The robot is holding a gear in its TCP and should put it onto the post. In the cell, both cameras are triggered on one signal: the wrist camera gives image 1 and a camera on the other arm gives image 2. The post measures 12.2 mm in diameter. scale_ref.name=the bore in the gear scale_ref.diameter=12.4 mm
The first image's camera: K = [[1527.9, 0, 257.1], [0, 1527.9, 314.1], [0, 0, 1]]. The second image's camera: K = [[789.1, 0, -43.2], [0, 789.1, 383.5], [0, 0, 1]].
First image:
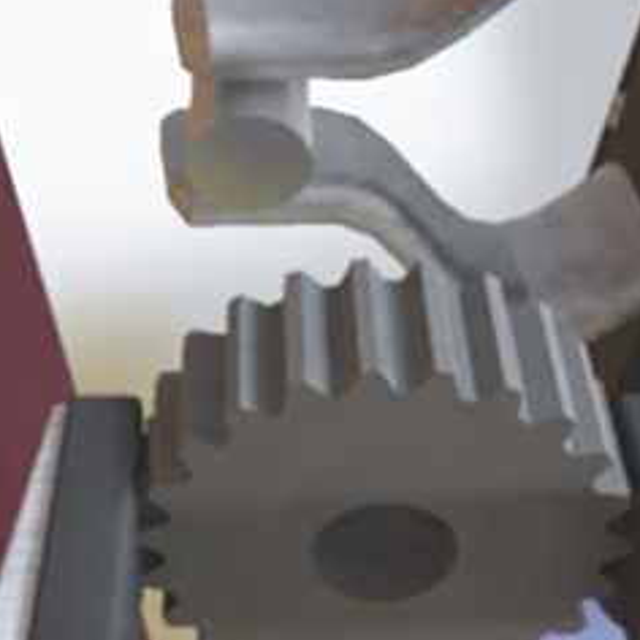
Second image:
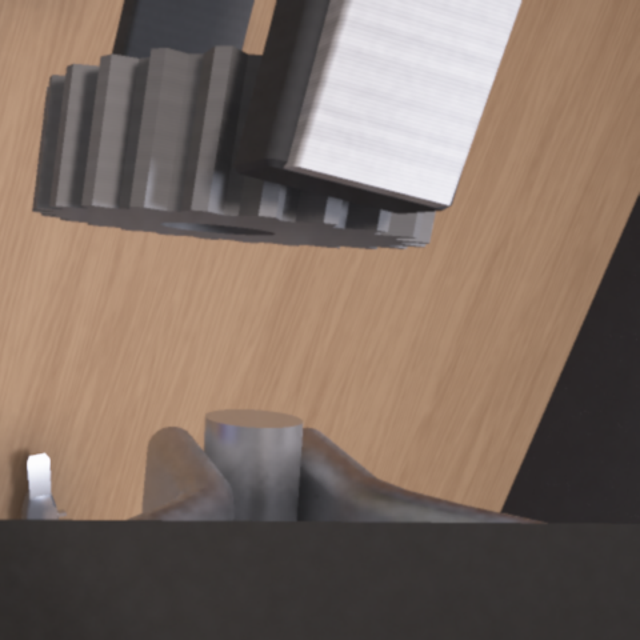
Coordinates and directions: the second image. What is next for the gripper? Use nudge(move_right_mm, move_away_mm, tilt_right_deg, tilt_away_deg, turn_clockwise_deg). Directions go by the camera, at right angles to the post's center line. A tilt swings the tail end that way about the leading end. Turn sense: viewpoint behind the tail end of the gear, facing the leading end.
nudge(5.3, 15.3, -6, -3, 0)
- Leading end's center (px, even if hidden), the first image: x=373, y=438
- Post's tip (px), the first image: x=249, y=165
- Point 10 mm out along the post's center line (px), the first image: x=248, y=237
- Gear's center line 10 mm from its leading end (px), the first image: x=381, y=520
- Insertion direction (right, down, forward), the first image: [0.00, -0.72, 0.69]
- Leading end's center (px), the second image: x=216, y=229
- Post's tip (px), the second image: x=253, y=418
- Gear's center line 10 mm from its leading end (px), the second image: x=230, y=137
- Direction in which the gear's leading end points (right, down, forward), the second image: [-0.11, 0.98, 0.15]
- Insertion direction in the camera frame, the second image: [0.01, 0.99, 0.16]
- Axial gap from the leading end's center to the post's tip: 24.3 mm
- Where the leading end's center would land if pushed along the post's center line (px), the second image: x=206, y=440
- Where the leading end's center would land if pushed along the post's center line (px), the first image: x=361, y=252
